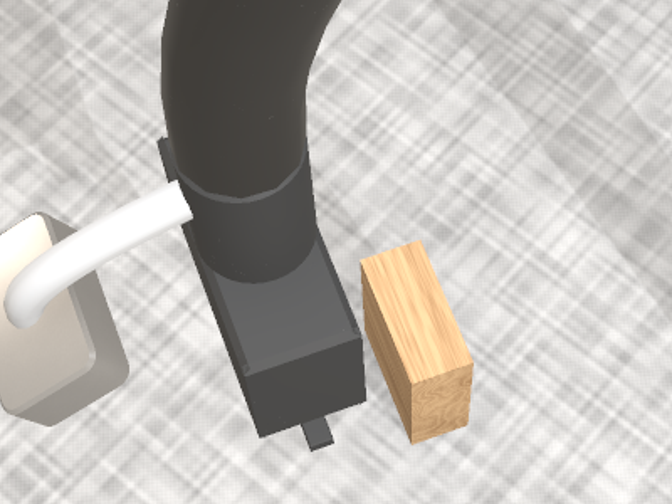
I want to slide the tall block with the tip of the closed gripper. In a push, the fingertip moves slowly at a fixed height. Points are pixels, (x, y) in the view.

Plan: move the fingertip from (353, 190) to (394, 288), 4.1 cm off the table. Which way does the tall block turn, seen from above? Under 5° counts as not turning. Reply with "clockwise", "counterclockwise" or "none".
none
